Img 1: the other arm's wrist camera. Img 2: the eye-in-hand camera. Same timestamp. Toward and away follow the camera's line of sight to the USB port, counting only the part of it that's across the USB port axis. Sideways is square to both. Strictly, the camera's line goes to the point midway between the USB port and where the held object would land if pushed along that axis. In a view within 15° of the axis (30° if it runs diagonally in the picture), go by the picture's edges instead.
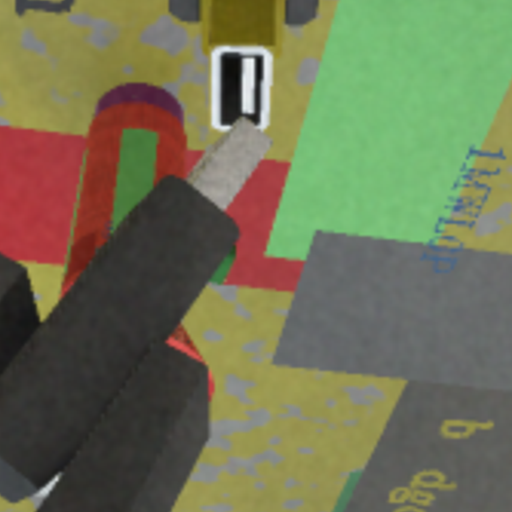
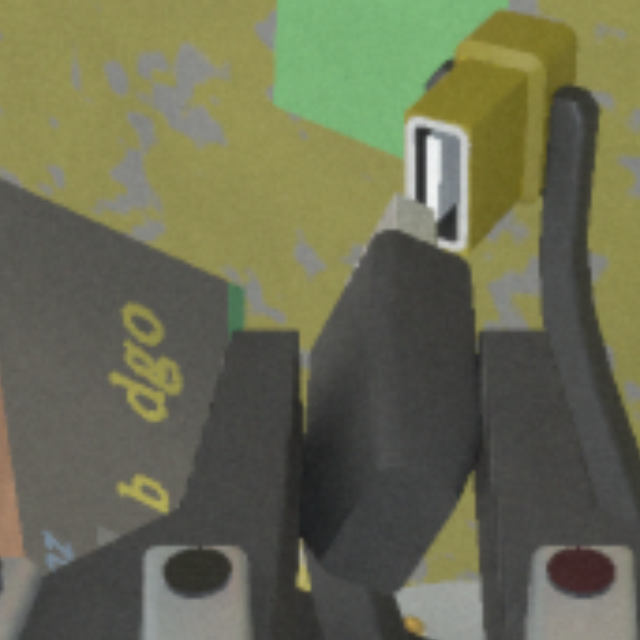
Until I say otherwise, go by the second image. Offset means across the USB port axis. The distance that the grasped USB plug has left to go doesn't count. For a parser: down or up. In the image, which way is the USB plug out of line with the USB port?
down
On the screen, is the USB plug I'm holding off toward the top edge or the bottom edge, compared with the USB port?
bottom
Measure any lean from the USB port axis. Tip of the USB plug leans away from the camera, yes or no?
Yes
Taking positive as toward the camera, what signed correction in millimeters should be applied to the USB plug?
+1.2 mm
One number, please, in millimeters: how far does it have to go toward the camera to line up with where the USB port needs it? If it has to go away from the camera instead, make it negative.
+1.2 mm
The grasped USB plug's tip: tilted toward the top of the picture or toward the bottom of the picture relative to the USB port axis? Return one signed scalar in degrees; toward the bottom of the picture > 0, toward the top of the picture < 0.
-21
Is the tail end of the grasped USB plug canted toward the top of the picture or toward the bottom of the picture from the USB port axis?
down
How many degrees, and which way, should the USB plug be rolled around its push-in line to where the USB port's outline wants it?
26° counterclockwise.
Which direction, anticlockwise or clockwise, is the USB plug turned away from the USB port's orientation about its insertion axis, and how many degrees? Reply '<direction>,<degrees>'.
clockwise,26
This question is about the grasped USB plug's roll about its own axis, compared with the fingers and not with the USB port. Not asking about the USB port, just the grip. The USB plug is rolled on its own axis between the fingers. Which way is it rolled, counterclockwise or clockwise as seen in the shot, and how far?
Clockwise, 26°
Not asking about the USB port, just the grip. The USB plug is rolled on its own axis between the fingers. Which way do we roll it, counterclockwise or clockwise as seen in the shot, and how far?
Counterclockwise, 26°
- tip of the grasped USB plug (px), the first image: [238, 147]
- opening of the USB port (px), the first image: [240, 90]
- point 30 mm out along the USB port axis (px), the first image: [234, 301]
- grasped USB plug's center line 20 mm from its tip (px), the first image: [141, 279]
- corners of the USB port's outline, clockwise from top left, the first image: [219, 51], [264, 53], [260, 126], [218, 125]
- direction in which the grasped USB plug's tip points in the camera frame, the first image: [0.51, -0.67, 0.55]
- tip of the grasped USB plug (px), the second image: [389, 248]
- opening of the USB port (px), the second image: [437, 185]
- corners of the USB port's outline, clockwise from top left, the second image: [414, 123], [460, 135], [458, 244], [415, 231]
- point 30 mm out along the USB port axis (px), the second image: [285, 336]
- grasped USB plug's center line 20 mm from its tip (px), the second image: [389, 359]
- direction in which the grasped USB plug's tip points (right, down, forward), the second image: [0.00, -0.61, 0.79]
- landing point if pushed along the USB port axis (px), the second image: [437, 198]
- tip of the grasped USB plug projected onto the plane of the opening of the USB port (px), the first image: [240, 81]
